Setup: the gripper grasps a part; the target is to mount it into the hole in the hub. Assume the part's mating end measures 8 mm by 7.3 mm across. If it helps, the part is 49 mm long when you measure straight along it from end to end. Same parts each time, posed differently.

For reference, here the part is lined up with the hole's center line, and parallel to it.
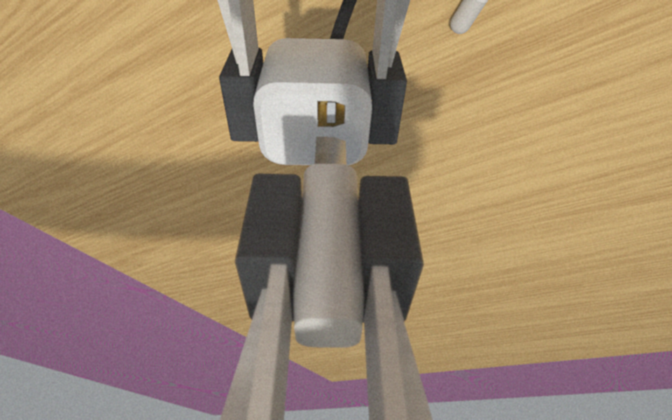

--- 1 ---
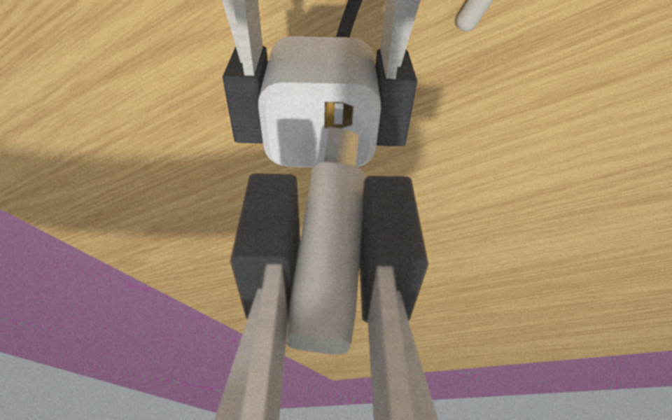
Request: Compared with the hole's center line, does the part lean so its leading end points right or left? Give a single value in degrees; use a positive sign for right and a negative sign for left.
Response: 5.6
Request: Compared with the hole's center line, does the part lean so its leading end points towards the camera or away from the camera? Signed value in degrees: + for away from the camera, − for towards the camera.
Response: -9.0
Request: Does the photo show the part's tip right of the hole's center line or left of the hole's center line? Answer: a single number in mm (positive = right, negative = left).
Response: 1
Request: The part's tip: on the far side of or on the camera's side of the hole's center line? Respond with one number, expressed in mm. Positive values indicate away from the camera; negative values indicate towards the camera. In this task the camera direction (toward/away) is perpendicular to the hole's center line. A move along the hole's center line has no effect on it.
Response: -1
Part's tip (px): x=342, y=140
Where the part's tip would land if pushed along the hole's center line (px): x=341, y=111

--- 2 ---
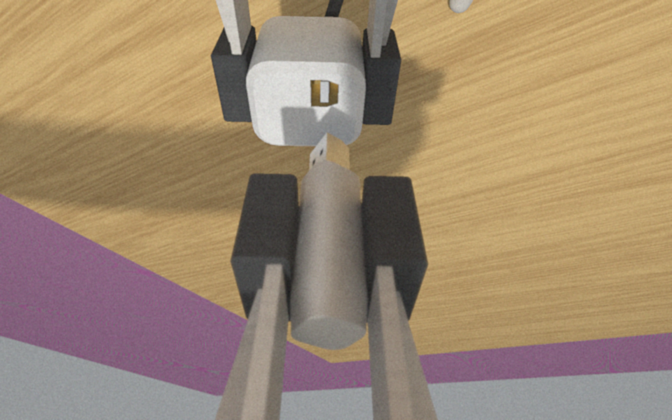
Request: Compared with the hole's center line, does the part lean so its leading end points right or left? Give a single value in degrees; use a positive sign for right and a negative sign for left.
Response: 0.0
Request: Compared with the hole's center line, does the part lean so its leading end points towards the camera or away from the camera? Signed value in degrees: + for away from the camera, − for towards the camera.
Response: 2.2
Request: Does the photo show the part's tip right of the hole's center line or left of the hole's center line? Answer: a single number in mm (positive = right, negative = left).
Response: 2
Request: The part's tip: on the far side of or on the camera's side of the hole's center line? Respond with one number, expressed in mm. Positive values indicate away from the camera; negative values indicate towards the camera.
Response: 4
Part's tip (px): x=330, y=149
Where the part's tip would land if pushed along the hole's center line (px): x=331, y=105

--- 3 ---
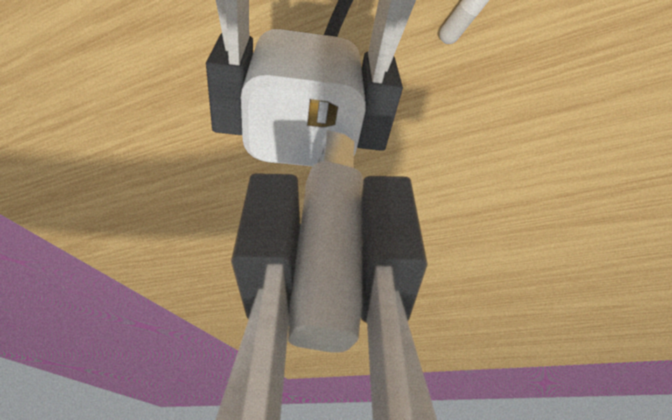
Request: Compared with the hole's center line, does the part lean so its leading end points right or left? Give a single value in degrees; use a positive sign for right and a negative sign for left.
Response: 3.0
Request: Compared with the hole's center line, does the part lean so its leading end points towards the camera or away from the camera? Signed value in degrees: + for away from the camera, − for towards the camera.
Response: -4.0
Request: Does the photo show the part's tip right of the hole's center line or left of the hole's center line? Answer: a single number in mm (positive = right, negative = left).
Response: 4
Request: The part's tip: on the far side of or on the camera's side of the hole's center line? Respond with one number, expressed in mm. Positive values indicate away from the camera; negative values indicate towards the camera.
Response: 1
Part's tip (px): x=336, y=144
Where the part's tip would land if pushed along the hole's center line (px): x=336, y=117

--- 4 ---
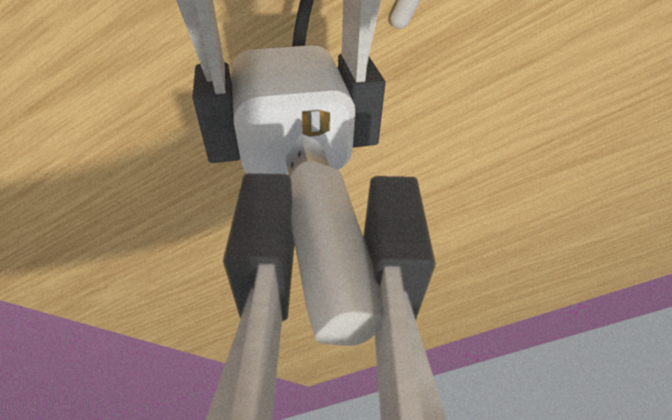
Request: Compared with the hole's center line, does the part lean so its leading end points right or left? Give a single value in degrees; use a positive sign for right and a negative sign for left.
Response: 0.0
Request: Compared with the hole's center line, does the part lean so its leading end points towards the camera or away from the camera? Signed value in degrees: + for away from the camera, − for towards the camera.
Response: 0.0
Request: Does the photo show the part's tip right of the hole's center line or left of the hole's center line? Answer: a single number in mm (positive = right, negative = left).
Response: -5
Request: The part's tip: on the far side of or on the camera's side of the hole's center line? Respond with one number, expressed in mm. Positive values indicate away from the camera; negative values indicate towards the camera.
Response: -1
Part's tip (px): x=305, y=150
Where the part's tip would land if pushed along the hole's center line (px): x=298, y=124
